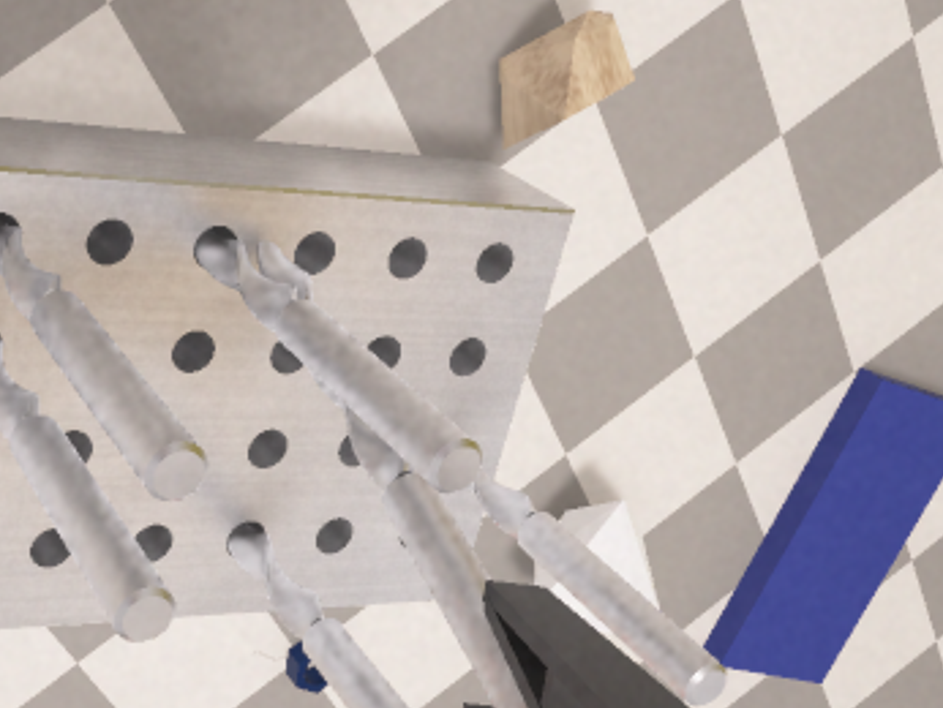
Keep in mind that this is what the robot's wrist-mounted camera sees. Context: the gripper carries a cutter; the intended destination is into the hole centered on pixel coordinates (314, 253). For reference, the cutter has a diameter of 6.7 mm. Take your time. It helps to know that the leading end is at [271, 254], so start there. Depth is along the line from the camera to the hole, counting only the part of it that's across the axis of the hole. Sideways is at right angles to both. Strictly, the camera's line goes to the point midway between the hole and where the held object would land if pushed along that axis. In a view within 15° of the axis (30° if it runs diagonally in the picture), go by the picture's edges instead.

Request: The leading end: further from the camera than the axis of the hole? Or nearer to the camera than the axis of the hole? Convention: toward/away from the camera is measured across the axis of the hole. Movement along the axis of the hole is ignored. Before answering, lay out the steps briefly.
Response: Leading end at [271, 254], hole at [314, 253]
Gap along the axis ≈ 1.6 mm
Pushed straight in, it lands at [266, 250]
Its miss has a component of 38.9 px nearer to the camera
Scale that way ≈ 5.52 px/mm
Offset = 38.9 / 5.52 = 7.0 mm
Answer: Nearer
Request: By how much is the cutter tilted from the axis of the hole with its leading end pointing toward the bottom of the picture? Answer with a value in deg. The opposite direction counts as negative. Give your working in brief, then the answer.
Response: Leading end at [271, 254]
50 mm back along its center line: [410, 497]
If it were straight, that would be at [452, 408]
The difference has a component of 97.0 px toward the bottom of the picture
At about 8.32 px/mm, that's 97.0 / 8.32 = 11.7 mm
Its rear end leans asin(11.7 / 50) = 14° that way, so its leading end points toward the top of the picture
Answer: -14
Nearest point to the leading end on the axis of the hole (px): [319, 257]
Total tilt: 15°
